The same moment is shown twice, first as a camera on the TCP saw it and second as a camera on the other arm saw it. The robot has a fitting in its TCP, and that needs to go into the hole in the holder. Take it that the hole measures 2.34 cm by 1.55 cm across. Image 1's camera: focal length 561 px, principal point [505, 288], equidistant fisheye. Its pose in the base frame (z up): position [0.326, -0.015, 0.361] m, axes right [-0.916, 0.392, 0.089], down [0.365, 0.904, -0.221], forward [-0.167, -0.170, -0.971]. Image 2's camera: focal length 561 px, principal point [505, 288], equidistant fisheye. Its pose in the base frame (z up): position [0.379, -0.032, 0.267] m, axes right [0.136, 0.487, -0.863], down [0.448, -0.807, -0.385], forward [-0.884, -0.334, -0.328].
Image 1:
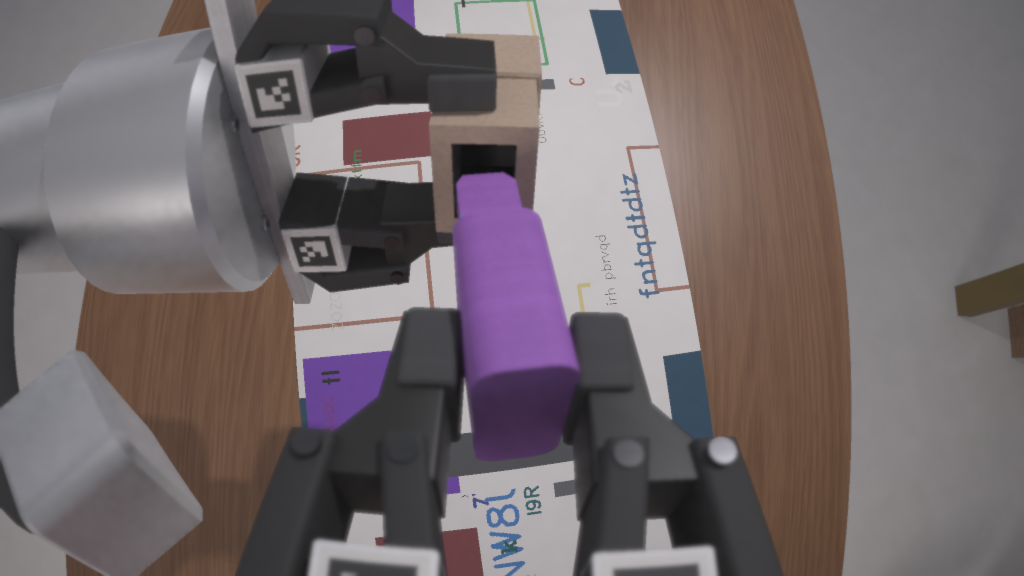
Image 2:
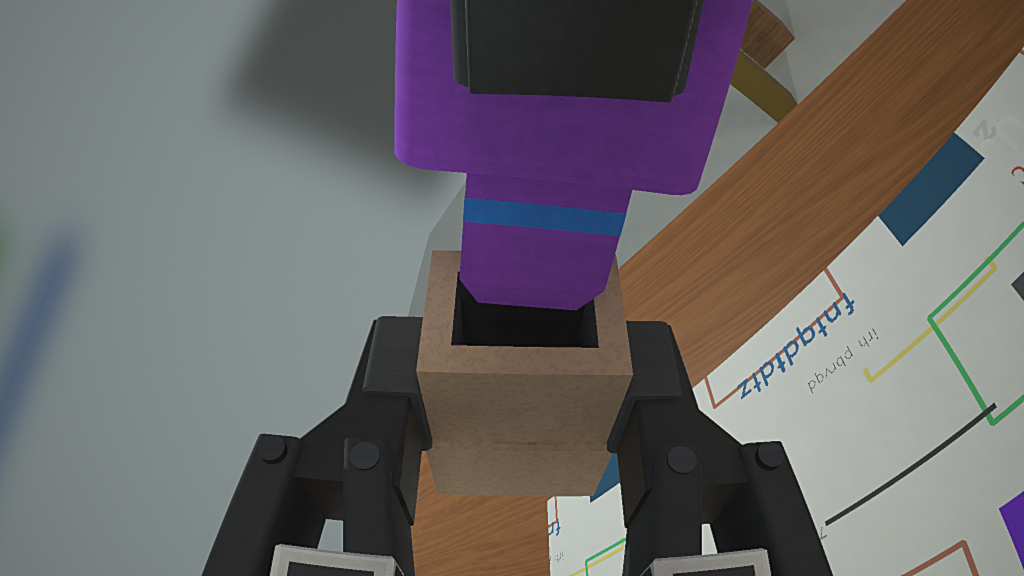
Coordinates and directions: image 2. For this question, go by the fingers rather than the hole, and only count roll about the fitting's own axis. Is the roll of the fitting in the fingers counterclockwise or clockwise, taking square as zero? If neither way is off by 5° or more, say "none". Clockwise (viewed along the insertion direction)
none
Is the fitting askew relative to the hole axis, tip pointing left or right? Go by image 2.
left
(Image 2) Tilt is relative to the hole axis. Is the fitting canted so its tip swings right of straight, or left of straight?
Left
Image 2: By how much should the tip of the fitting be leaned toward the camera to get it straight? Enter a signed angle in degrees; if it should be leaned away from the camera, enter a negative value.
-9.5°
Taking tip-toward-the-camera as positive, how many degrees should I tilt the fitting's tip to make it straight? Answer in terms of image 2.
-9.5 degrees
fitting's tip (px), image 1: [482, 197]
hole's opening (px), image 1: [483, 183]
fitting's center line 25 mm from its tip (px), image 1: [496, 278]
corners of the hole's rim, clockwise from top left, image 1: [451, 143], [517, 144], [513, 219], [454, 218]
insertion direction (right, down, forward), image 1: [0.01, -0.74, 0.67]
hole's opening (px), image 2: [525, 307]
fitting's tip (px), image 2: [526, 286]
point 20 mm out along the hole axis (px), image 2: [530, 219]
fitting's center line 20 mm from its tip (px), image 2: [545, 176]
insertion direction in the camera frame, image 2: [-0.01, 0.64, 0.77]
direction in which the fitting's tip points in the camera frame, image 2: [-0.10, 0.75, 0.66]
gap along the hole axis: 0.56 cm
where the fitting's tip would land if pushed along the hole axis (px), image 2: [525, 307]
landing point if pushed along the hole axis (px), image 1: [483, 183]
